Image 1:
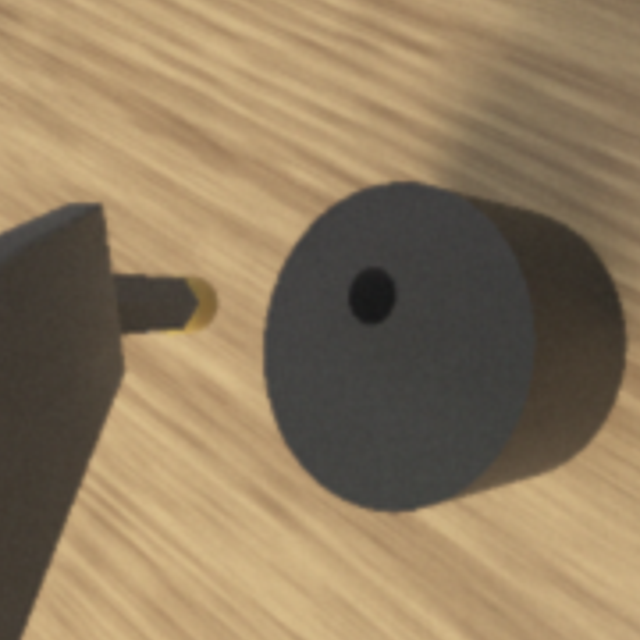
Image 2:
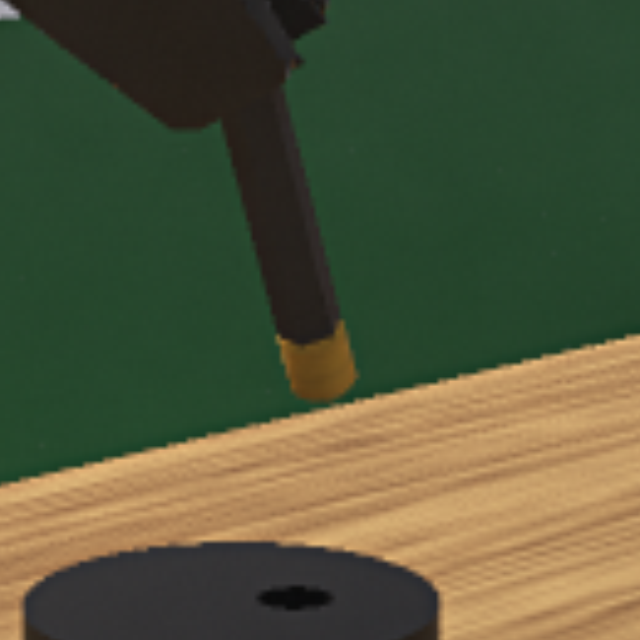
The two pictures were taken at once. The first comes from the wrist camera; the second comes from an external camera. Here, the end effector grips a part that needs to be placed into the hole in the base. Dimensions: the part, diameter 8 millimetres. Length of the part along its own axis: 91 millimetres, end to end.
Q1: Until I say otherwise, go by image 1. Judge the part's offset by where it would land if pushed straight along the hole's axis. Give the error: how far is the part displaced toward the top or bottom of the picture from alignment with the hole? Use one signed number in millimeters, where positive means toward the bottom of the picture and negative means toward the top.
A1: +2.5 mm
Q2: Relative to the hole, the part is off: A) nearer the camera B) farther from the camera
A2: B
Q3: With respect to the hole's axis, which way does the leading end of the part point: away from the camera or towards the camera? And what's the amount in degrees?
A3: 26° away
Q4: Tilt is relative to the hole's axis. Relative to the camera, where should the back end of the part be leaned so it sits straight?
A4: Away from the camera
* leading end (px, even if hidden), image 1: (192, 304)
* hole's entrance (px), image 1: (372, 295)
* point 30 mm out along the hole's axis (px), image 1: (237, 287)
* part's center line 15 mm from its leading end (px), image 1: (153, 305)
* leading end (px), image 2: (325, 386)
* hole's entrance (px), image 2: (295, 598)
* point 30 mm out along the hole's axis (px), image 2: (290, 346)
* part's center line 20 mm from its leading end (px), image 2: (290, 252)
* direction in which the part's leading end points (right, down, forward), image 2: [0.26, 0.82, 0.51]
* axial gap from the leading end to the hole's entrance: 21.7 mm
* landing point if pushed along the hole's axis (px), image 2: (328, 560)
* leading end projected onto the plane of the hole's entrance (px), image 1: (291, 308)
